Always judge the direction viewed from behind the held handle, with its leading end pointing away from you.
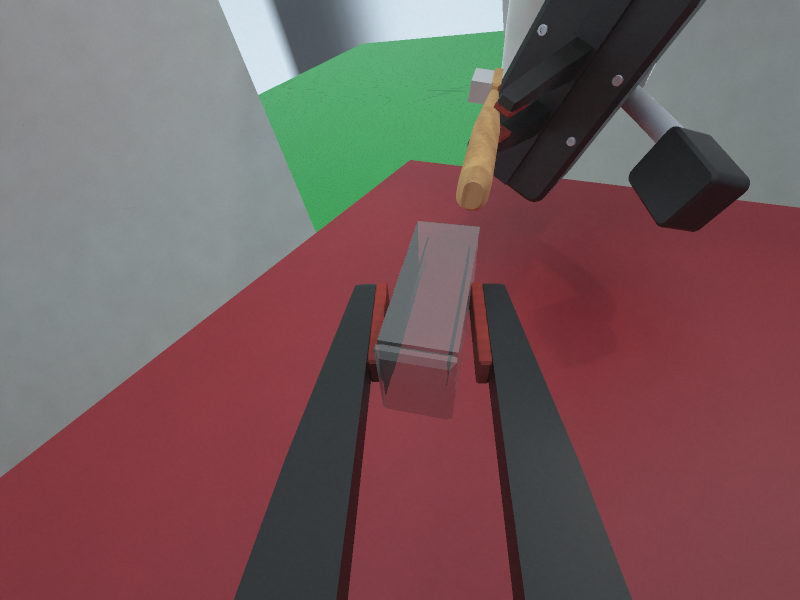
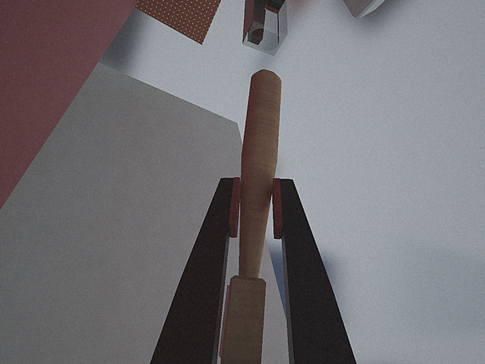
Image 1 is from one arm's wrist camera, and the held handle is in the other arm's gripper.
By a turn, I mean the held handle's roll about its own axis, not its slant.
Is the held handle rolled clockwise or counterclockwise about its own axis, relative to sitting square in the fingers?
Clockwise
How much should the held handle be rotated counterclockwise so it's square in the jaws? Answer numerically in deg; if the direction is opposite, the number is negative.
17.1
